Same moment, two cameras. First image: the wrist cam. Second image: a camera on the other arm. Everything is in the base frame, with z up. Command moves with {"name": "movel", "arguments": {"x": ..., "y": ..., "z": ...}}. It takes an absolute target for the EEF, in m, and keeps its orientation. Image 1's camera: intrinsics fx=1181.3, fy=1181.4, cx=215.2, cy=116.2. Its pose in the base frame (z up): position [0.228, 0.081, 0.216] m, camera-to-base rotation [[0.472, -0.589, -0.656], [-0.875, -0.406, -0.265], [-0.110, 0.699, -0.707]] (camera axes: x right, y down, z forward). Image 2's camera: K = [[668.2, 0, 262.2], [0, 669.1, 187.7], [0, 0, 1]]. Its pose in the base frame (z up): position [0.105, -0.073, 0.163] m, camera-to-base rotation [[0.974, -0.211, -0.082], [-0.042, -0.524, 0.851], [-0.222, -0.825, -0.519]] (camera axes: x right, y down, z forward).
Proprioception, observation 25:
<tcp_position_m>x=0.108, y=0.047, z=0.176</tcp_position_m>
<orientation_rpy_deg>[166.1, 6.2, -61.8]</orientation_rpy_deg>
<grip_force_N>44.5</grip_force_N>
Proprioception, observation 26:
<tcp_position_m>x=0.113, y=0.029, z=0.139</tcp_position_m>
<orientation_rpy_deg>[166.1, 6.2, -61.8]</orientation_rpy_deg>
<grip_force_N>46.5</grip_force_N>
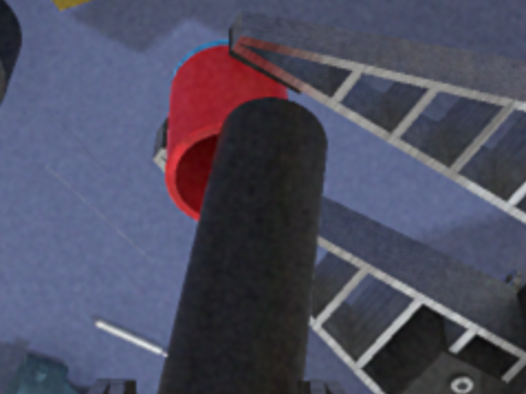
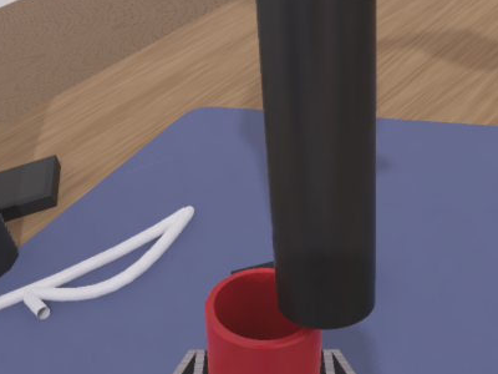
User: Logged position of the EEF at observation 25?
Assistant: x=0.108, y=0.047, z=0.176
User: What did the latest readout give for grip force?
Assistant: 46.5 N
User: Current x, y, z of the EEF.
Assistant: x=0.113, y=0.029, z=0.139
